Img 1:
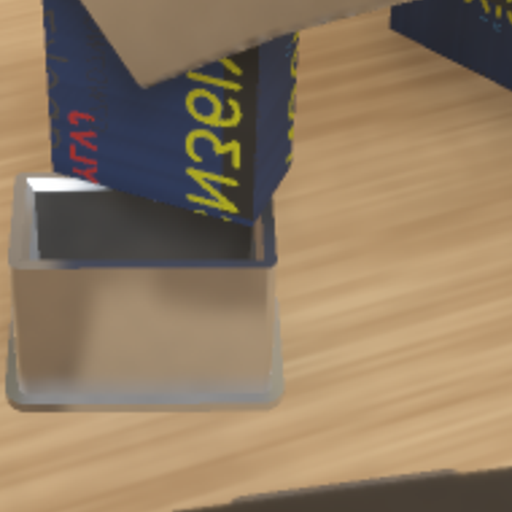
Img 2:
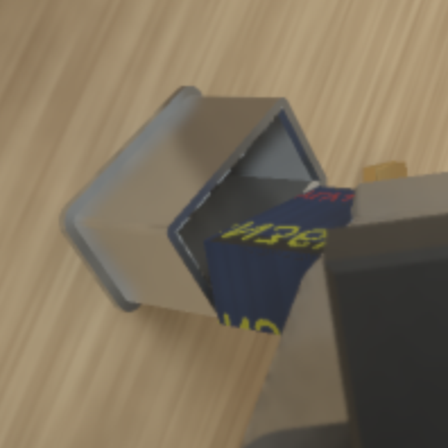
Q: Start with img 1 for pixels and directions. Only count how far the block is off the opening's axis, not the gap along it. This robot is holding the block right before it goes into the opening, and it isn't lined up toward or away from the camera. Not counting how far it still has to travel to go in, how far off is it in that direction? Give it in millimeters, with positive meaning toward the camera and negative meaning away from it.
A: -7 mm
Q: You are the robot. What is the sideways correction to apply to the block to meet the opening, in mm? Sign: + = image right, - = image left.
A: -4 mm
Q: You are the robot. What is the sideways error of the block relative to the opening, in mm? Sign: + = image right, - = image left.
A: +4 mm
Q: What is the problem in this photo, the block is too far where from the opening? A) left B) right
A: B
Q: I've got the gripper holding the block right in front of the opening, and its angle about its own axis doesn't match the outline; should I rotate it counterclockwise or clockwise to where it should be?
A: Rotate it 24° counterclockwise.
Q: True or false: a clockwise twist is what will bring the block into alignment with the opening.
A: False
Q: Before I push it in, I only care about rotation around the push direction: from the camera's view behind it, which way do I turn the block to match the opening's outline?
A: Counterclockwise
